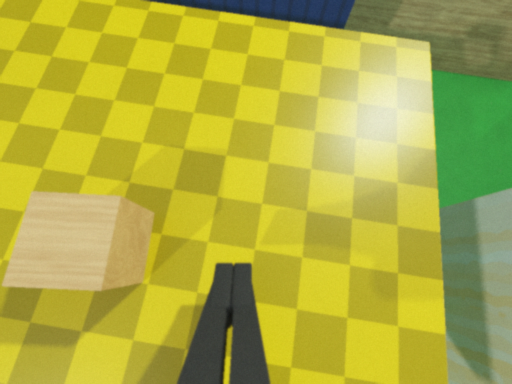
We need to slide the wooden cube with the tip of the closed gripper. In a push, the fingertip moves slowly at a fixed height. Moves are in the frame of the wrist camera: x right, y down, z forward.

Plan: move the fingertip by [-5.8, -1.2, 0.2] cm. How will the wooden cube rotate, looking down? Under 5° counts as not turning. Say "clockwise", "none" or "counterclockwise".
none

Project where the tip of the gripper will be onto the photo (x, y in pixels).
[111, 245]

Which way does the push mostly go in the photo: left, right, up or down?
left

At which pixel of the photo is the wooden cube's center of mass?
[93, 242]

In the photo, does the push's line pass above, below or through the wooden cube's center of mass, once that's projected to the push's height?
Through it
